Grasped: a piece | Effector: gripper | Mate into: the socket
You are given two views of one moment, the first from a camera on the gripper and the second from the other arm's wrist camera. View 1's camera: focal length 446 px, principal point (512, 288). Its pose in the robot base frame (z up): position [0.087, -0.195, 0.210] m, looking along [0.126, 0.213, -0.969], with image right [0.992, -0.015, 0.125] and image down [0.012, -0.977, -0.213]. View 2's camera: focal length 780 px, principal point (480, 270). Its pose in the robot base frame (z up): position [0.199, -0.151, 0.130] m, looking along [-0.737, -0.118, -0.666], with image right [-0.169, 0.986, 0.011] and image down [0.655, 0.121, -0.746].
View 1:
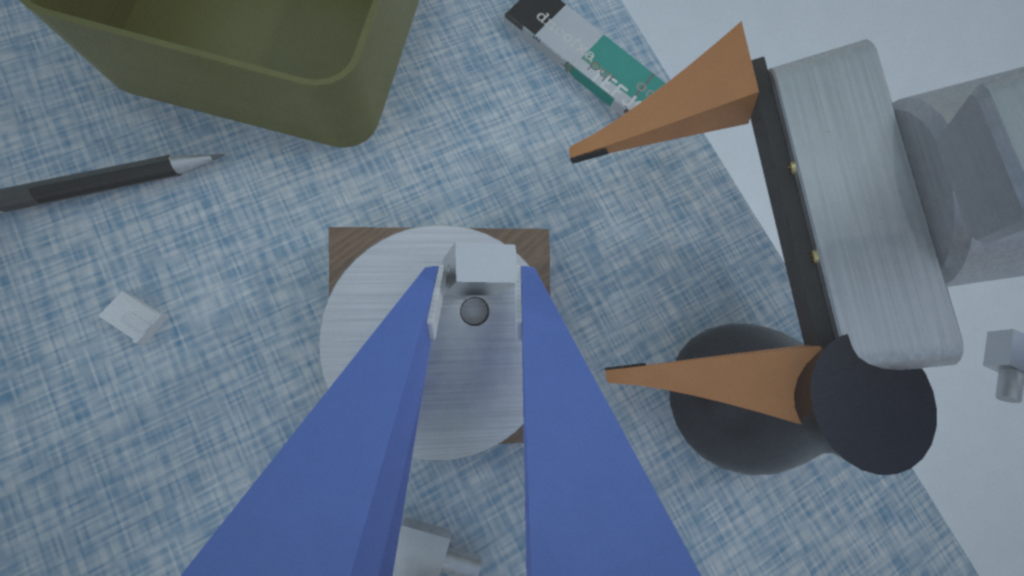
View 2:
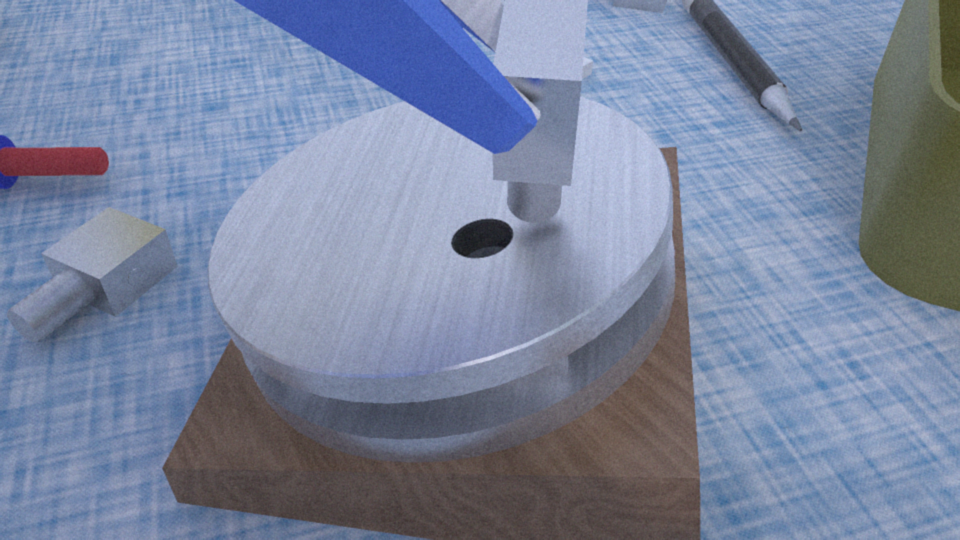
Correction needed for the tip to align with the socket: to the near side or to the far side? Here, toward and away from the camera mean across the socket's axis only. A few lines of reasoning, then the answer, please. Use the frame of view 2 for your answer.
Tip at (533, 203), socket at (482, 237)
Gap along the axis ≈ 2.9 mm
Pushed straight in, it lands at (536, 216)
Its miss has a component of 10.1 px to the far side
Scale that way ≈ 3.39 px/mm
Offset = 10.1 / 3.39 = 3.0 mm
So: near side
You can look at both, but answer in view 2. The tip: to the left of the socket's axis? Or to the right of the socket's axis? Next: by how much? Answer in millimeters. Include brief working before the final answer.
Tip at (533, 203), socket at (482, 237)
Gap along the axis ≈ 2.9 mm
Pushed straight in, it lands at (536, 216)
Its miss has a component of 57.2 px right
Scale that way ≈ 5.68 px/mm
Offset = 57.2 / 5.68 = 10.1 mm
So: 10.1 mm right
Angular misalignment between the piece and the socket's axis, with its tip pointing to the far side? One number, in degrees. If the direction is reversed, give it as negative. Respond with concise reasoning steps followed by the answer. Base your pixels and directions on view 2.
If it were straight, the piece would be seen about 55° from end-on
It's seen about 41° from end-on
Its back end leans 55 - 41 = 14° to the near side, so its tip points to the far side
So: 14
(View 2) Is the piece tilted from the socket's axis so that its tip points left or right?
left
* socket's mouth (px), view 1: (474, 311)
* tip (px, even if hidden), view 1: (460, 287)
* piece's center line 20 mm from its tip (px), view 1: (474, 274)
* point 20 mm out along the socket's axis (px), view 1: (477, 313)
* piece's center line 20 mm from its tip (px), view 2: (537, 117)
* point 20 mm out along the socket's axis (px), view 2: (459, 139)
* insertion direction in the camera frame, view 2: [0.18, 0.75, 0.63]
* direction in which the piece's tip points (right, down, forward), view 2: [0.02, 0.60, 0.80]
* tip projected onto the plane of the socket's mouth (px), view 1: (460, 287)
